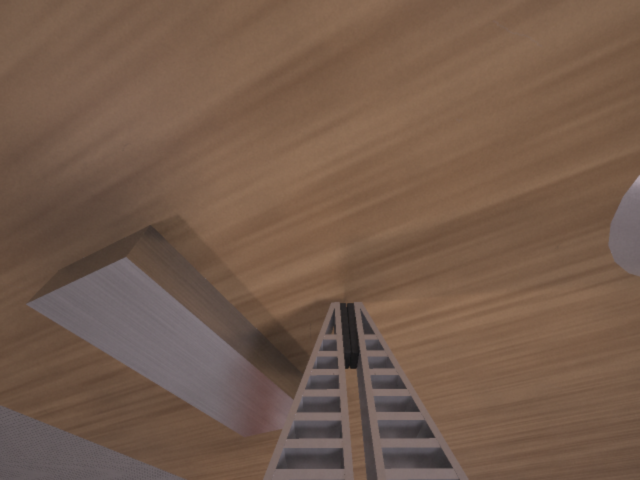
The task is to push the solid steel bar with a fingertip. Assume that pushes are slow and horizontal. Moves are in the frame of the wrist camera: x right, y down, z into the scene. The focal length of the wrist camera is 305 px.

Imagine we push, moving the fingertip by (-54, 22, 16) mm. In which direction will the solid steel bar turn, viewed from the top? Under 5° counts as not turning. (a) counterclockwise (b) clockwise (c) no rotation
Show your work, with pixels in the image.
The push goes from (345, 311) to (217, 352).
In the image, it goes mostly left.
The center of mass is at (209, 357).
The push's line passes through the center of mass.
Pushing left, through the center of mass, slides it with almost no turn.
Answer: c

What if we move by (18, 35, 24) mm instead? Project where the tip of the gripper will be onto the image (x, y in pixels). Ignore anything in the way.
(381, 375)
